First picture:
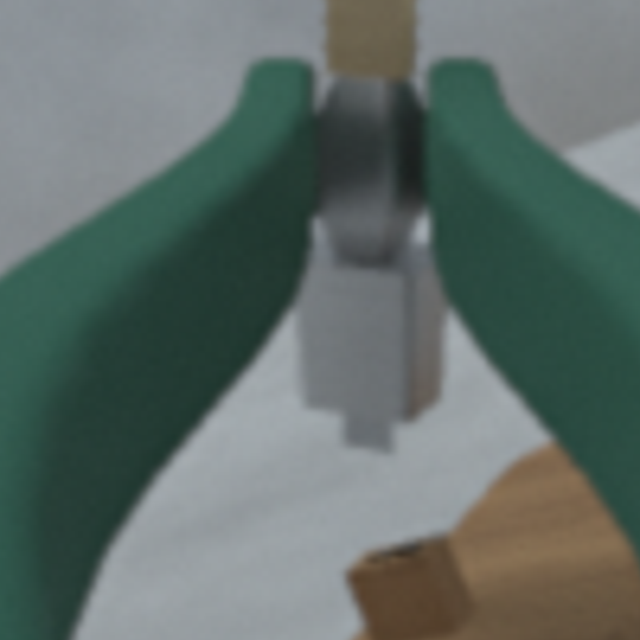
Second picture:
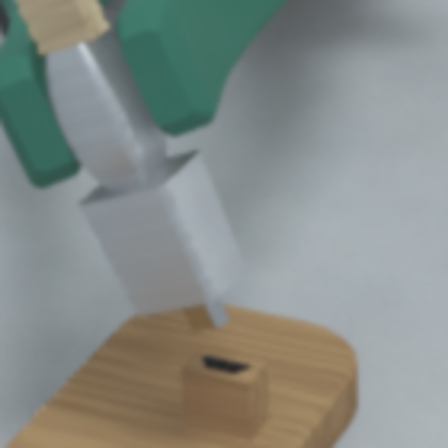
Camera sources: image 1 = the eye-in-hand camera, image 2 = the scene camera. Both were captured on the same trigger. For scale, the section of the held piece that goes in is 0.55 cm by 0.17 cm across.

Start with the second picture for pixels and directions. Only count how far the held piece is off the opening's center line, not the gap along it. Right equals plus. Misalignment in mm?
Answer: -1.6 mm
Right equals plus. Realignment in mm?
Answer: 1.6 mm
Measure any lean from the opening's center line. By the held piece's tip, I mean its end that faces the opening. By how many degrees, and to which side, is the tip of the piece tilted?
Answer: 20° to the right
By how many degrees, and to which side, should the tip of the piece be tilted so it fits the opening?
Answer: 20° to the left
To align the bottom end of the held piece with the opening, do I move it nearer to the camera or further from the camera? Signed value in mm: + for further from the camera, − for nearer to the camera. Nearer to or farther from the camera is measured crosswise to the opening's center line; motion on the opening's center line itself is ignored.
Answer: 5.8
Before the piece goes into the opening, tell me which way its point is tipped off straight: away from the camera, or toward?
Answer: Toward
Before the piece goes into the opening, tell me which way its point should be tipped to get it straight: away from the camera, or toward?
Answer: Away
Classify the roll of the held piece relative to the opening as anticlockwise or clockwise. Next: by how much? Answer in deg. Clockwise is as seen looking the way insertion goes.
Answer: Hard to tell from this view: somewhere between 20 degrees clockwise and 12 degrees anticlockwise. I'd look again from closer, or from another side.
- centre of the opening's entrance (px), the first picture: (394, 553)
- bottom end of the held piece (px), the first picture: (371, 446)
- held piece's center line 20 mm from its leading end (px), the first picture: (371, 251)
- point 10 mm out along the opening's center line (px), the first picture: (356, 459)
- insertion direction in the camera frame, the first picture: [0.36, 0.93, 0.08]
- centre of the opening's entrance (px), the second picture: (224, 365)
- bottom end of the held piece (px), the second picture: (208, 326)
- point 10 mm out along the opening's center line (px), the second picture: (220, 295)
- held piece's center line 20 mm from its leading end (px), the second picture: (138, 177)
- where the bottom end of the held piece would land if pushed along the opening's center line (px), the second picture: (212, 392)
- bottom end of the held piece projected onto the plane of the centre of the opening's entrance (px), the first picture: (405, 531)
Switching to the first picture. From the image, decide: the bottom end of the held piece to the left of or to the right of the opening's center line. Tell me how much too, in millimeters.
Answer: right, 1.8 mm
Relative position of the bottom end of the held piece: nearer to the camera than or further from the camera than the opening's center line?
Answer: further
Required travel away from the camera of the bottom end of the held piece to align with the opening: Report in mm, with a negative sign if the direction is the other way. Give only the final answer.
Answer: -5.7
